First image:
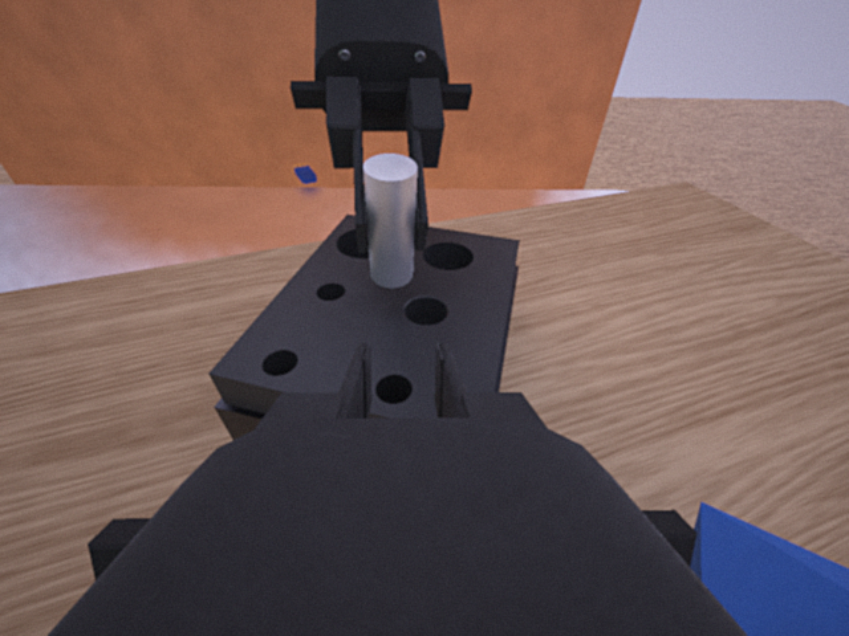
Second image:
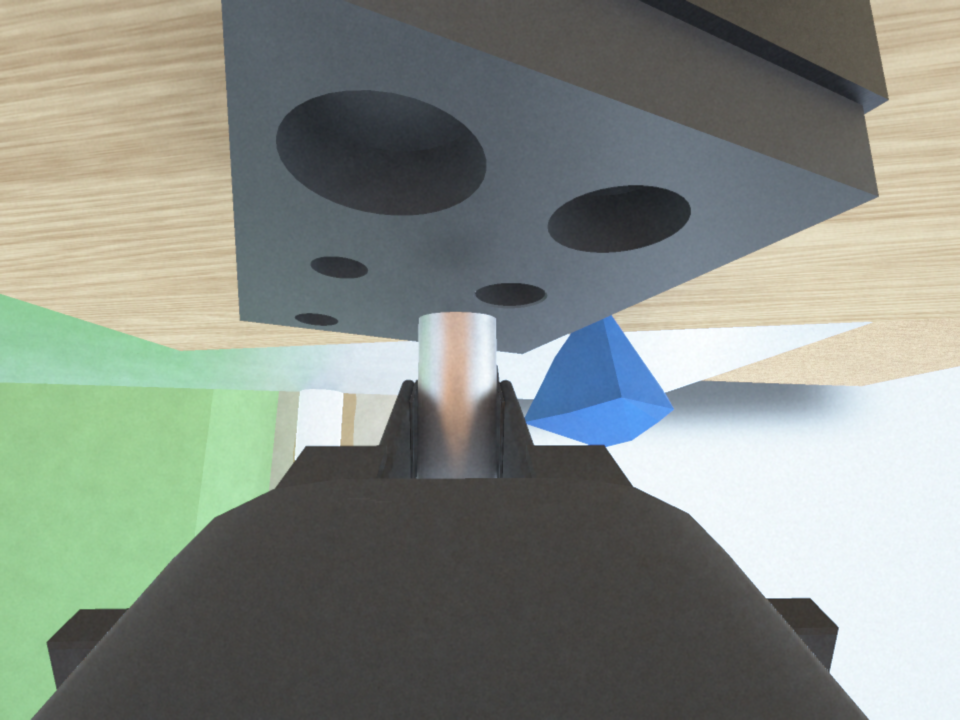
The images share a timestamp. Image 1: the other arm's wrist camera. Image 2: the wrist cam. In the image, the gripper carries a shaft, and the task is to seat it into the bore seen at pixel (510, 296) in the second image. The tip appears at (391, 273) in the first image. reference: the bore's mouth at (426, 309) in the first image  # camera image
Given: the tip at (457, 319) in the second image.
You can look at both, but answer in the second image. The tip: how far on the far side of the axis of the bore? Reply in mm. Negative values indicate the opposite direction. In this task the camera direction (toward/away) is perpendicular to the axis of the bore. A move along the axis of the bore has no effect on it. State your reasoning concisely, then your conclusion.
The second image: tip at (457, 319), bore at (510, 296)
The first image: tip at (391, 273), bore at (426, 309)
Let g be the gap along the axis, d the offset away from the second image's camera, and s the offset to the right in the second image
s ≈ -14.7 mm
In the second image it looks 6.0 mm out along the axis: 0.94 g + 0.34 d + 0.02 s = 6.0
In the first image it looks 17.2 mm out along the axis: 0.76 g - 0.64 d + 0.12 s = 17.2
Solving: g = 12.2 mm, d = -15.2 mm
Answer: -15.2

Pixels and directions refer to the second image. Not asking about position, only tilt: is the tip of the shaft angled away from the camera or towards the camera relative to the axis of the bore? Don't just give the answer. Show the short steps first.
If it were straight, the shaft would be seen about 73° from end-on
It's seen about 80° from end-on
Its tail end leans 80 - 73 = 7° away from the camera, so its tip points towards the camera
Answer: Towards
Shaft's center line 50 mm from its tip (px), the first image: (390, 177)
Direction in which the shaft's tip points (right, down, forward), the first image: [-0.05, 0.64, 0.77]
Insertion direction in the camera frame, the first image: [-0.02, 0.73, 0.68]
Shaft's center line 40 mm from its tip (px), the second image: (456, 473)
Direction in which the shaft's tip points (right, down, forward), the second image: [0.00, -0.99, 0.10]
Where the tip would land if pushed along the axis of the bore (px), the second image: (458, 276)
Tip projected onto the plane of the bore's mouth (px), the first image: (392, 293)

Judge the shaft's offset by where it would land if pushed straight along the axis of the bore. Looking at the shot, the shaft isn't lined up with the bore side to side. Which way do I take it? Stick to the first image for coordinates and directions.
Right

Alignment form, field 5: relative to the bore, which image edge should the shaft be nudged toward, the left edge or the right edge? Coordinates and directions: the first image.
Right edge
